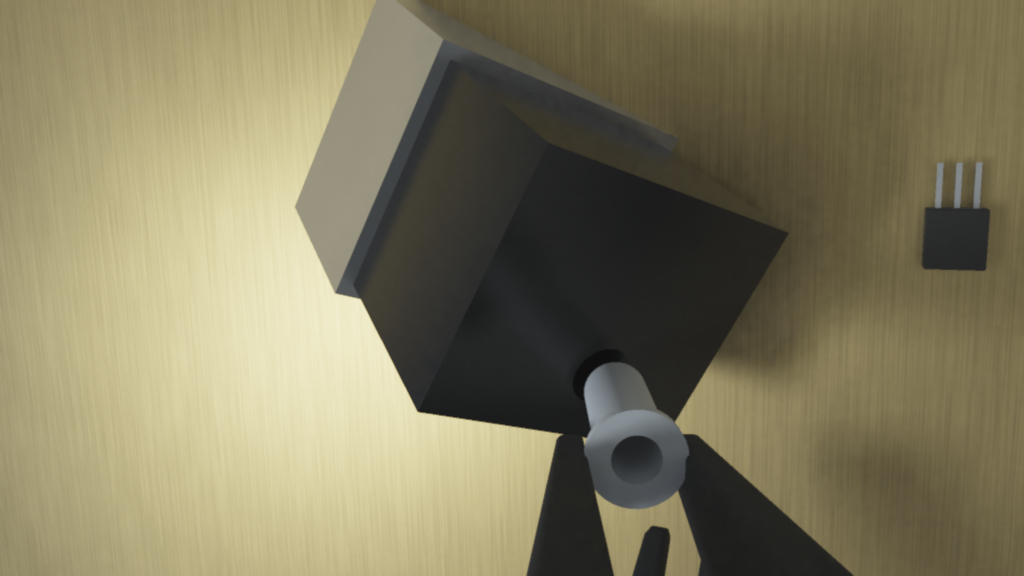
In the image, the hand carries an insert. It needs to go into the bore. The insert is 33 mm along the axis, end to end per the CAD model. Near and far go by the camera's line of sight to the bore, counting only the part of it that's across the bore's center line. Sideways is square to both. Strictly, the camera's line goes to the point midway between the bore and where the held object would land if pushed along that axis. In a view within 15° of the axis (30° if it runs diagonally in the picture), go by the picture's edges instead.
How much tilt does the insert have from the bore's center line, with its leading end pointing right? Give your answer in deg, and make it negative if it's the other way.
7

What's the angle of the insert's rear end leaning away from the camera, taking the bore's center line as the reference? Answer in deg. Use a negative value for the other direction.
-31
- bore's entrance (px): (601, 375)
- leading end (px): (615, 392)
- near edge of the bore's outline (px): (586, 358)
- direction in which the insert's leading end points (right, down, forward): [0.02, -0.18, 0.98]
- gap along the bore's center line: 5.3 mm
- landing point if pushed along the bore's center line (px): (601, 375)
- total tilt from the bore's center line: 32°
